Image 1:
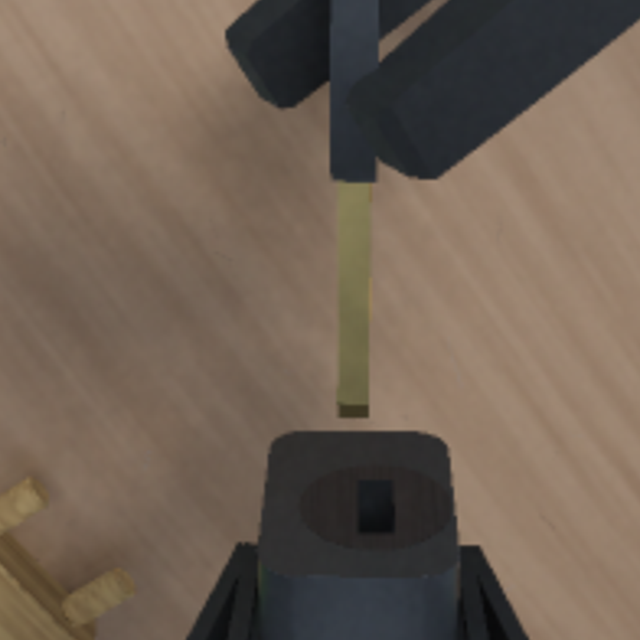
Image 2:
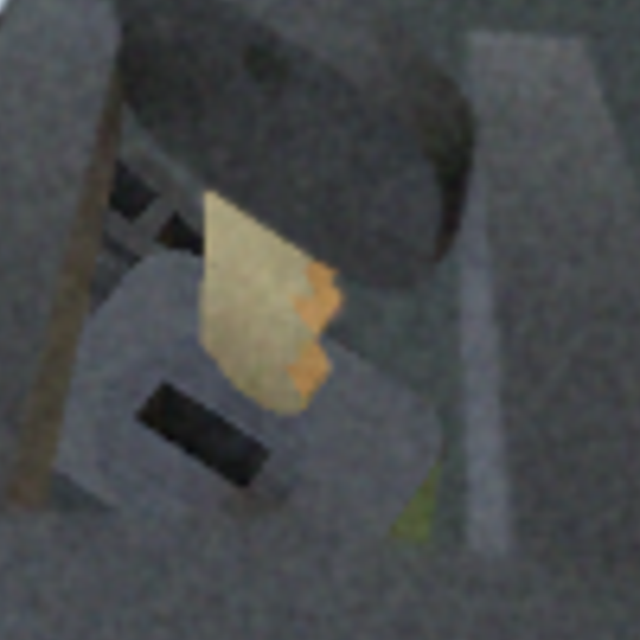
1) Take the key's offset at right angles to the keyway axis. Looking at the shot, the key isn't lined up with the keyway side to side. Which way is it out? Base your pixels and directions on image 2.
Right

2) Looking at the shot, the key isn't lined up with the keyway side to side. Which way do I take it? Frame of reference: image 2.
Left

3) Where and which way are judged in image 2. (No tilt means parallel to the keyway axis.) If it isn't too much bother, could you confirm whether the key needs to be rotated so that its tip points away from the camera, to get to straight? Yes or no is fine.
No

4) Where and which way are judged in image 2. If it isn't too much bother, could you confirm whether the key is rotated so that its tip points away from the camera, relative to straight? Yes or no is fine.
Yes

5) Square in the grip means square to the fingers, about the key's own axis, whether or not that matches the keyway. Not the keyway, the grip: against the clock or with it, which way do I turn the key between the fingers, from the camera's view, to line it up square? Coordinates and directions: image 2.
against

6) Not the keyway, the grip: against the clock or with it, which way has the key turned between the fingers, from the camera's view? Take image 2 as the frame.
with

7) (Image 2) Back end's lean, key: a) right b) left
a

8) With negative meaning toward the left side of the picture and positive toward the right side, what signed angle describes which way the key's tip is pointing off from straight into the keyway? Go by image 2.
-2.1°
